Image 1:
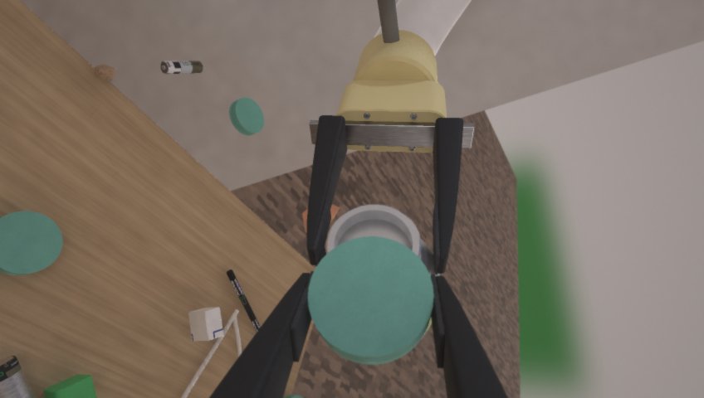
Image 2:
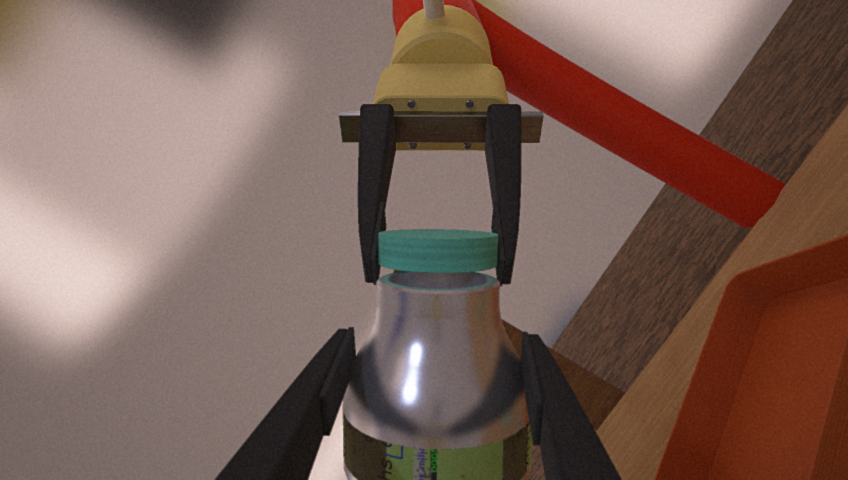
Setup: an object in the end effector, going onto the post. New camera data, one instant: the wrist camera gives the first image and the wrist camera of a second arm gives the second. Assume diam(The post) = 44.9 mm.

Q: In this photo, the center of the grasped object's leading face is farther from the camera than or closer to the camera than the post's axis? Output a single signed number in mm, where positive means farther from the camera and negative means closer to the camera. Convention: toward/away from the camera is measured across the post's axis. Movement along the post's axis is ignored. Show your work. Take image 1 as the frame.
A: Image 1: leading end at (371, 302), post at (373, 243)
Image 2: leading end at (437, 263), post at (438, 278)
Let g be the gap along the axis, d the offset away from image 1's camera, and s the offset to the right in image 1
s ≈ -3.4 mm
In image 1 it looks -25.2 mm out along the axis: 0.47 g + 0.88 d + 0.02 s = -25.2
In image 2 it looks 6.3 mm out along the axis: 0.98 g - 0.17 d - 0.02 s = 6.3
Solving: g = 1.3 mm, d = -29.2 mm
So: -29.2
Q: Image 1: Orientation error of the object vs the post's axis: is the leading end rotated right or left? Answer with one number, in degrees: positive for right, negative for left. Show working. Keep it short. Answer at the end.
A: Leading end at (371, 302)
10 mm back along its center line: (370, 294)
If it were straight, that would be at (370, 294)
The difference has a component of 0.2 px left
At about 2.47 px/mm, that's 0.2 / 2.47 = 0.1 mm
Its rear end leans asin(0.1 / 10) = 1° that way, so its leading end points right
So: 1
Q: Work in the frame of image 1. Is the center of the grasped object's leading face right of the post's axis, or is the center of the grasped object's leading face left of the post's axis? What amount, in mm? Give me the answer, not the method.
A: Left, 3.4 mm
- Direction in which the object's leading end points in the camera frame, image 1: [0.09, 0.56, 0.83]
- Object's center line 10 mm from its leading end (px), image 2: (438, 240)
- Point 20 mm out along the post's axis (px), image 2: (438, 224)
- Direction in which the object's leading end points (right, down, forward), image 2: [-0.01, 1.00, 0.09]
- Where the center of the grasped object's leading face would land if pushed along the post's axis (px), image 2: (437, 266)
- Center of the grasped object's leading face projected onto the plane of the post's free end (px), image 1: (371, 303)
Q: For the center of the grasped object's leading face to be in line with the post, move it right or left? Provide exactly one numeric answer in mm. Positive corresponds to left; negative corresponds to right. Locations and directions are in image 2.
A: -0.2
